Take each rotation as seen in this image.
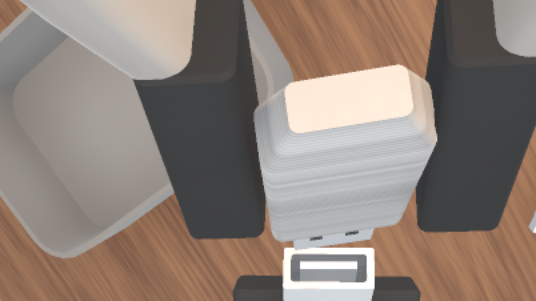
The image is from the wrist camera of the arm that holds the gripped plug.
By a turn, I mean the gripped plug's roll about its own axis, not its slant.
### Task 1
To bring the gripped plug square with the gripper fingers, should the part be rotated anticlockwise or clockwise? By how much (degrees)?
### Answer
7.7° clockwise
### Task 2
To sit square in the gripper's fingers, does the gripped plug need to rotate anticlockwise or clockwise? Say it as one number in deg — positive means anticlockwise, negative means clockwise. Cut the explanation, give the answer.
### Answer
-7.7
